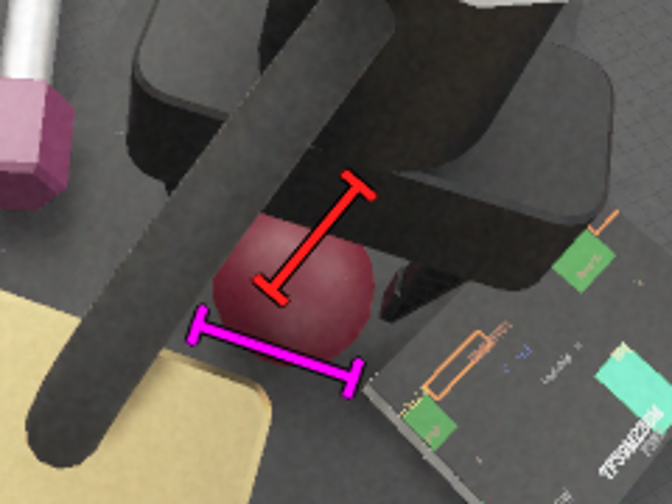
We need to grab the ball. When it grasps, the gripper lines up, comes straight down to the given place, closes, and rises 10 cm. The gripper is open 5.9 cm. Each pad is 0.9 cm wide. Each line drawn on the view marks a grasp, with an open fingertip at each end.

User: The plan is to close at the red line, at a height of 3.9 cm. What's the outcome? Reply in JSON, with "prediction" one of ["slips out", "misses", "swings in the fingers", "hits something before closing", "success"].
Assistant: {"prediction": "hits something before closing"}
